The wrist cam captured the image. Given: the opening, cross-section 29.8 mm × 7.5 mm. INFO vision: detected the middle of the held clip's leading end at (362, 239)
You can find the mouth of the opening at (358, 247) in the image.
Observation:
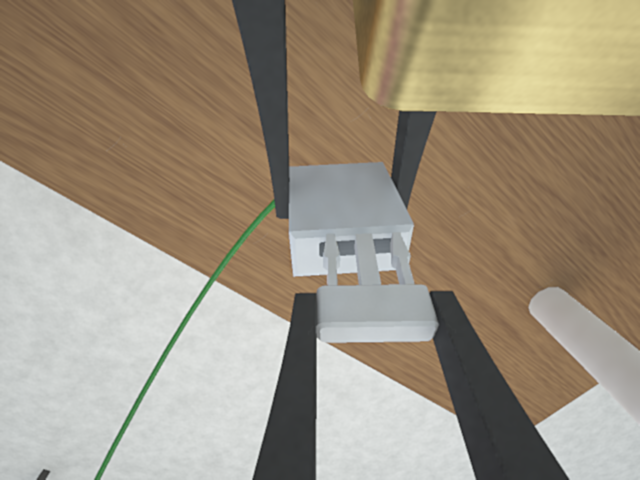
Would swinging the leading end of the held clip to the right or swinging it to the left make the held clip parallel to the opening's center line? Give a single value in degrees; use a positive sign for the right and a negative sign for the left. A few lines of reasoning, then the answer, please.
Leading end at (362, 239)
30 mm back along its center line: (373, 310)
If it were straight, that would be at (380, 304)
The difference has a component of 8.5 px to the left
At about 3.5 px/mm, that's 8.5 / 3.5 = 2.4 mm
Its tail end leans asin(2.4 / 30) = 5° that way, so its leading end points to the right
Final answer: -5
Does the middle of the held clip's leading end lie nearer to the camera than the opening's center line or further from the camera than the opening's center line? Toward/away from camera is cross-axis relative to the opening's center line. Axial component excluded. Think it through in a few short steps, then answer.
Leading end at (362, 239), opening at (358, 247)
Gap along the axis ≈ 2.9 mm
Pushed straight in, it lands at (361, 234)
Its miss has a component of 11.5 px nearer to the camera
Scale that way ≈ 2.06 px/mm
Offset = 11.5 / 2.06 = 5.6 mm
Final answer: Nearer
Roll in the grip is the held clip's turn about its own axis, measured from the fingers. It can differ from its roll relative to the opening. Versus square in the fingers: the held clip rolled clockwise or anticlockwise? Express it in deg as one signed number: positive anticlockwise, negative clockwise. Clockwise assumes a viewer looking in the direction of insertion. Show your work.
Across its leading end, its midline runs from (326, 240) to (399, 239)
Square in the fingers, that would run from (326, 240) to (399, 239)
So it's rolled about 0°
Final answer: 0
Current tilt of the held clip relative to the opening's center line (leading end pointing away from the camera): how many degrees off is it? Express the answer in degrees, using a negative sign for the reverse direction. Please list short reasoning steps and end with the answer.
Leading end at (362, 239)
30 mm back along its center line: (373, 310)
If it were straight, that would be at (380, 304)
The difference has a component of 3.7 px further from the camera
At about 2.2 px/mm, that's 3.7 / 2.2 = 1.7 mm
Its tail end leans asin(1.7 / 30) = 3° that way, so its leading end points nearer to the camera
Final answer: -3
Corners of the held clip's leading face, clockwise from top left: (326, 233), (400, 232), (397, 245), (326, 246)
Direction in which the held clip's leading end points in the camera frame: [0.00, -0.68, 0.73]
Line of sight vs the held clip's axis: 43°
